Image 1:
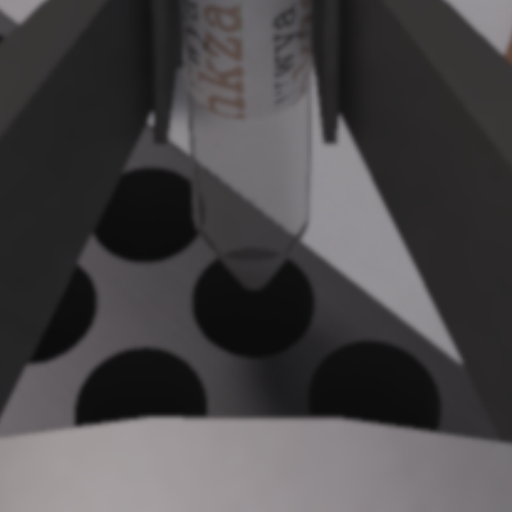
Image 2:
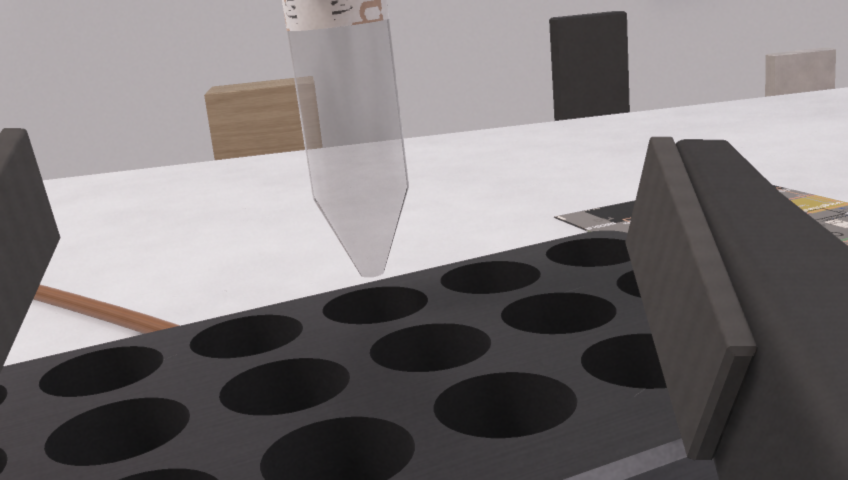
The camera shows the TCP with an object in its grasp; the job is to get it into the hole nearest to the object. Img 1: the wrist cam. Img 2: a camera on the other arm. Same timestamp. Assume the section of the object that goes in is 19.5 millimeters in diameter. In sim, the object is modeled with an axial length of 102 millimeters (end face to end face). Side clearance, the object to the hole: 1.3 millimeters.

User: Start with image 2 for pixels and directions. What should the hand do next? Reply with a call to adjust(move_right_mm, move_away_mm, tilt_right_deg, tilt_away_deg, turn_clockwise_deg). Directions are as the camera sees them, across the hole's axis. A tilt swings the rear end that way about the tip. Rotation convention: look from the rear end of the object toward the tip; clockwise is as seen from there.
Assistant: adjust(-0.1, -0.1, 1, 1, 0)
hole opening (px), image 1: (253, 300)
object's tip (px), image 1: (254, 277)
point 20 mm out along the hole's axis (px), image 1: (253, 228)
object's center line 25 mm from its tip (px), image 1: (251, 181)
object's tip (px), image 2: (372, 273)
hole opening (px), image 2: (375, 304)
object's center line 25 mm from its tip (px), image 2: (356, 154)
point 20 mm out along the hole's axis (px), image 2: (364, 211)
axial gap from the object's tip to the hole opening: 6.7 mm
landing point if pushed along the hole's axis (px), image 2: (375, 304)
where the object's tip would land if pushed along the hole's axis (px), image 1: (253, 301)
